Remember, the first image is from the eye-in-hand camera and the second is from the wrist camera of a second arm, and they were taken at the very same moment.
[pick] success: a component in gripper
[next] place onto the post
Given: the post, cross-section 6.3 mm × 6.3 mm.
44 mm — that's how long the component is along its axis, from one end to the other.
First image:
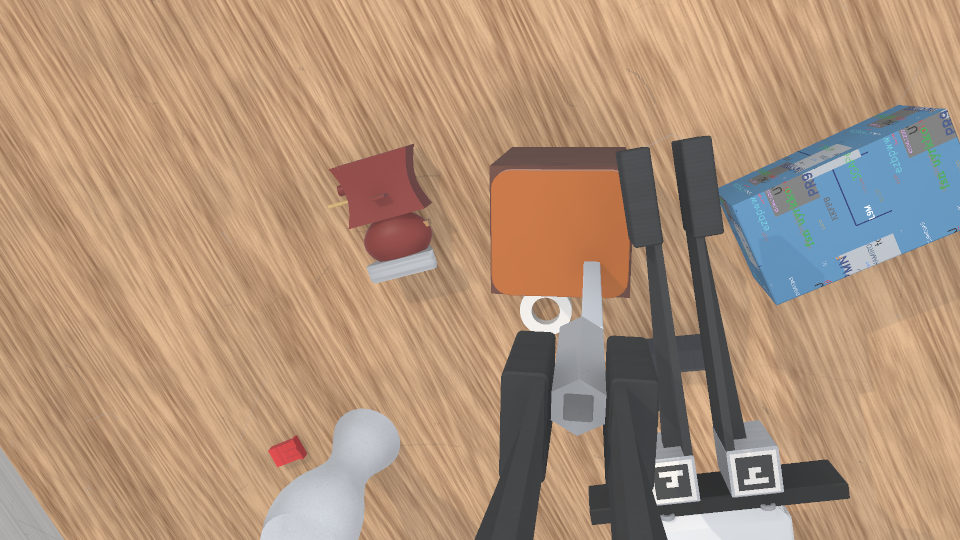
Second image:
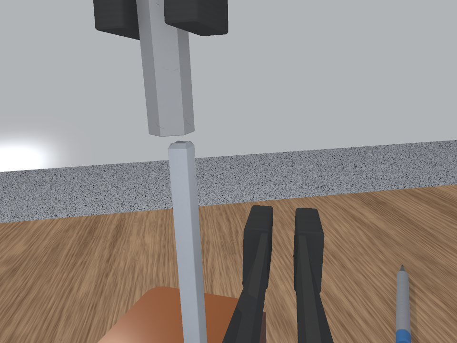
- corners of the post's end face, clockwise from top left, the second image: [169, 143], [177, 140], [192, 140], [184, 144]
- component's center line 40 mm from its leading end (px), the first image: [578, 400]
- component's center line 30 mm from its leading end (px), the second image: [163, 30]
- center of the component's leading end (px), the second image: [172, 133]
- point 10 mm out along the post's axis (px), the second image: [178, 109]
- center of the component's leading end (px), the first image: [580, 339]

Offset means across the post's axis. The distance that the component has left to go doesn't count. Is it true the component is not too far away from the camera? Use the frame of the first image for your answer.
Yes

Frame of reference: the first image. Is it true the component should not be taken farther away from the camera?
No
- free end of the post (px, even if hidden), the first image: [591, 338]
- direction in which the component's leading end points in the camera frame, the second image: [0.04, 0.96, 0.26]
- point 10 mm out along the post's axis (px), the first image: [592, 351]
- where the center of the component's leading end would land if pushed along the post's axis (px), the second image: [172, 141]
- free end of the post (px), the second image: [180, 142]
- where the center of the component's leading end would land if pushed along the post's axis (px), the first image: [581, 335]

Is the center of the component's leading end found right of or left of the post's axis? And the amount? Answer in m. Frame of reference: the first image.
left, 0.0031 m

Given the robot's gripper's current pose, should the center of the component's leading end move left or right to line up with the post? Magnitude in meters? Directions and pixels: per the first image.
right, 0.0031 m
